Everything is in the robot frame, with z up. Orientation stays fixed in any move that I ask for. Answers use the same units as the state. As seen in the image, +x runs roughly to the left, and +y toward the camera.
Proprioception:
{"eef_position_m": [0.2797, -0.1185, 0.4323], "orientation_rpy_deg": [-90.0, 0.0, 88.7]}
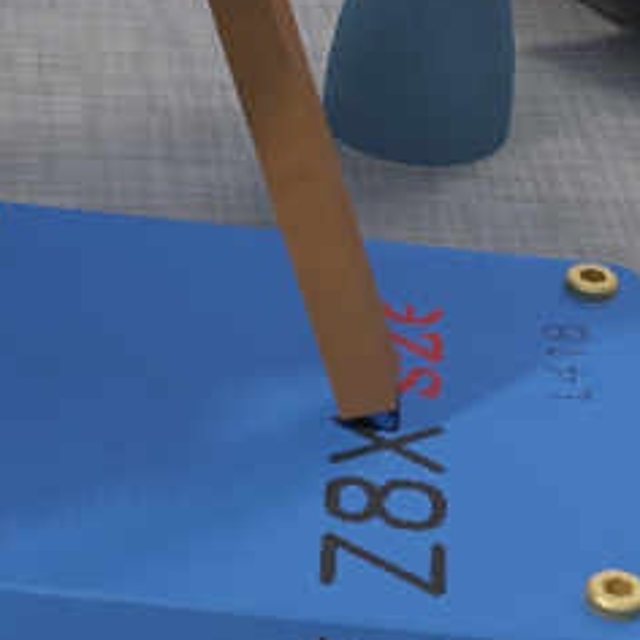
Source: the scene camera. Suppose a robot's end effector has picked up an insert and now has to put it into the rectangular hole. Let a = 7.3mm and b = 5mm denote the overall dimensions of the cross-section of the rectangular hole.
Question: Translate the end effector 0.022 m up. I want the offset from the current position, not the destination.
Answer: [0.0000, 0.0000, 0.0220]
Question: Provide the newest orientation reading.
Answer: [-90.0, 0.0, 88.7]
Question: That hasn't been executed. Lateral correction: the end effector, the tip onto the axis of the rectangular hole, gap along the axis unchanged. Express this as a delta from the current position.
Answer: [-0.0002, -0.0013, 0.0000]
